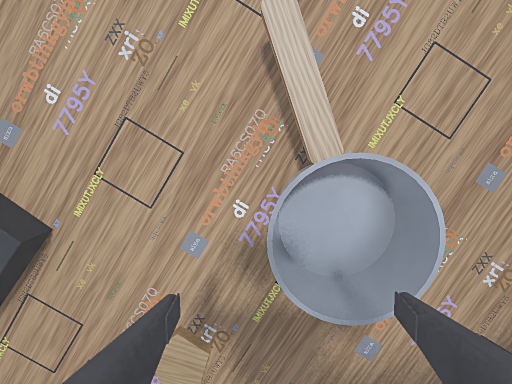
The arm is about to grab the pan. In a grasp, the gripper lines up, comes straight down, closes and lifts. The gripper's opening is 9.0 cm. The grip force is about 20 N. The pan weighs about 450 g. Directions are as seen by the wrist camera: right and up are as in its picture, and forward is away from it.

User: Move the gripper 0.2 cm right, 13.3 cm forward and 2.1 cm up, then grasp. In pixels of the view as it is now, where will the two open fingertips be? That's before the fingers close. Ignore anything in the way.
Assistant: [217, 225] and [332, 224]

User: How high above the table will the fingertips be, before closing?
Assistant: 1.7 cm

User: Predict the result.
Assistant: It's held firmly, and lifts cleanly.
